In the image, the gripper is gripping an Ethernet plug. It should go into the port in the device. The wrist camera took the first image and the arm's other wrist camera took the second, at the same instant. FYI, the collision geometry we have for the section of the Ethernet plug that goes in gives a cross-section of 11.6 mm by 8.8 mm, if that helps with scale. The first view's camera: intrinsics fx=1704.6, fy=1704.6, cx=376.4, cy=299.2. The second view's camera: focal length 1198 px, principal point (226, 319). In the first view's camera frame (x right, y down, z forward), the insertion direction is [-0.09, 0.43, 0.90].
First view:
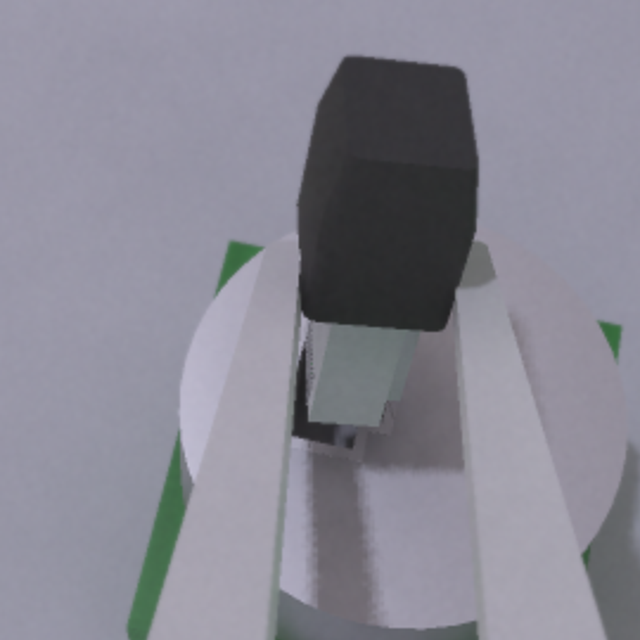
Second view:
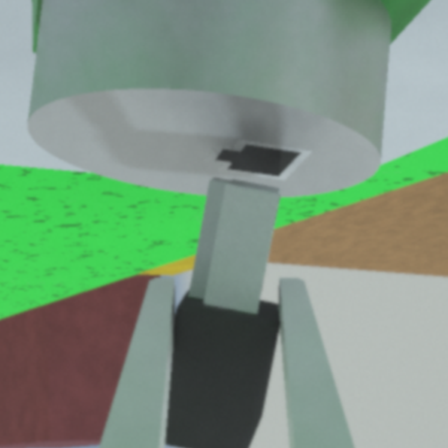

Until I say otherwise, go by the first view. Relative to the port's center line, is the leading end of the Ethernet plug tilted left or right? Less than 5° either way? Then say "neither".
neither
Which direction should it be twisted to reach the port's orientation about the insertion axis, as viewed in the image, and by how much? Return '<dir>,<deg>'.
clockwise,11.9
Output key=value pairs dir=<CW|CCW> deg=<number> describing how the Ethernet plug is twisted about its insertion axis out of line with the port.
dir=CCW deg=11.9
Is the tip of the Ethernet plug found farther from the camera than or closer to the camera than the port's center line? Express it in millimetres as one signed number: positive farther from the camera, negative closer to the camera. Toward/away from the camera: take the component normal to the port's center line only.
-0.6
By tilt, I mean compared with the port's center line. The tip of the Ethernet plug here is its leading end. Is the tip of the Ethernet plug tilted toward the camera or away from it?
toward
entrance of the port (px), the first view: (330, 385)
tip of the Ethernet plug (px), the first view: (340, 378)
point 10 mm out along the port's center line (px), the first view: (337, 343)
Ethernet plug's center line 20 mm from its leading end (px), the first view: (379, 225)
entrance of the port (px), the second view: (263, 160)
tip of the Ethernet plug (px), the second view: (254, 185)
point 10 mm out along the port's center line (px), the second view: (255, 238)
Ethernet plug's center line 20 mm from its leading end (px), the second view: (225, 341)
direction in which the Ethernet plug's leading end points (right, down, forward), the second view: [0.18, -0.97, -0.18]
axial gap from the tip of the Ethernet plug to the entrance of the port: 3.5 mm
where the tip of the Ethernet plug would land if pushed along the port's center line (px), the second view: (257, 158)
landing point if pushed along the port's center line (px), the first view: (337, 392)
